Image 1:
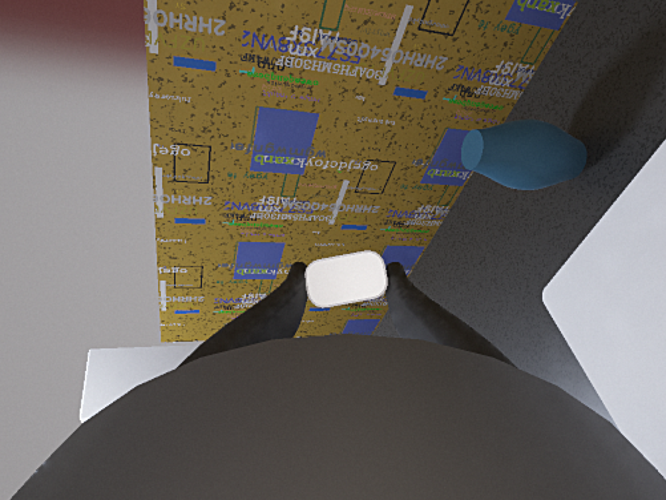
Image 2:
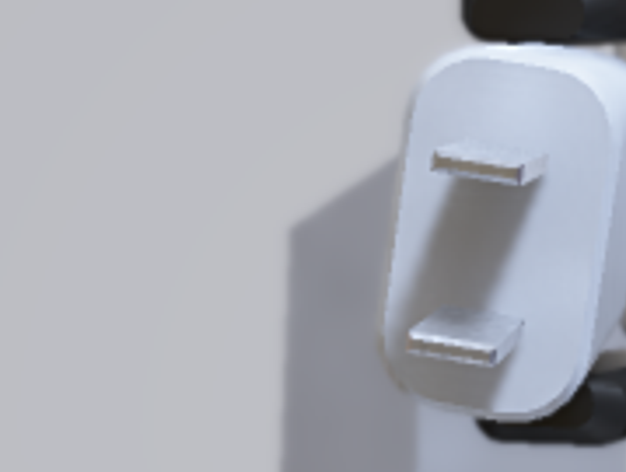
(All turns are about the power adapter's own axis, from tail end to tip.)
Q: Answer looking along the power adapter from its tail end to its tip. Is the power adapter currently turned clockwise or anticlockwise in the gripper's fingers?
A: anticlockwise

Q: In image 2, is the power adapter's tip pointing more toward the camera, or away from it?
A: toward

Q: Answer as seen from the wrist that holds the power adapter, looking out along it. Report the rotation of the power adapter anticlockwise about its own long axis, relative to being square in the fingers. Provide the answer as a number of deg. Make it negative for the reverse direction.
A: 10

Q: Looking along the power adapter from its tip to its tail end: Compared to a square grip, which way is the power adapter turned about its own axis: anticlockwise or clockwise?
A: clockwise

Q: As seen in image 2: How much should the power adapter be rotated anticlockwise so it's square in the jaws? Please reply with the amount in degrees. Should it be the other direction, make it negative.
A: 10

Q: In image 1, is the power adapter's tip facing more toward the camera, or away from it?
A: away
